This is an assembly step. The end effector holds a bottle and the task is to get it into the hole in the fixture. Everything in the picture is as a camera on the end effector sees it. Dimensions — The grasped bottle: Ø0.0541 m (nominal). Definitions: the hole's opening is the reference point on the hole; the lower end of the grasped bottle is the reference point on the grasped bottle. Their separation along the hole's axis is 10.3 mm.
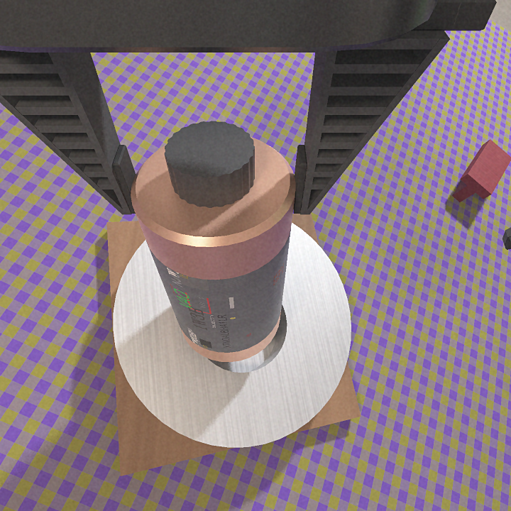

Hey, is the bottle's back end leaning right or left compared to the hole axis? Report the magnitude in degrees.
Left, 15 degrees

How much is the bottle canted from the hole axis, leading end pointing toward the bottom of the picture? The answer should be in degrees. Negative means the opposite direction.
+16

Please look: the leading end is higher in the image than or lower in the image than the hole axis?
Higher
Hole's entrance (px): (241, 322)
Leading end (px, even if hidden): (230, 314)
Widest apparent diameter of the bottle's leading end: 92 px
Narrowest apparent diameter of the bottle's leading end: 82 px
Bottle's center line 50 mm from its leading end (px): (223, 261)
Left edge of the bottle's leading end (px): (184, 317)
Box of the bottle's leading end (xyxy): [184, 276, 275, 359]
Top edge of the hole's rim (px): (242, 276)
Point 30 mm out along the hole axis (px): (254, 311)
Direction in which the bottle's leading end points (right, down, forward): [0.00, 0.59, 0.81]
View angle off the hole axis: 16 degrees
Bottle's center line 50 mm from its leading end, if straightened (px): (253, 291)
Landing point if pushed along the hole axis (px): (226, 318)
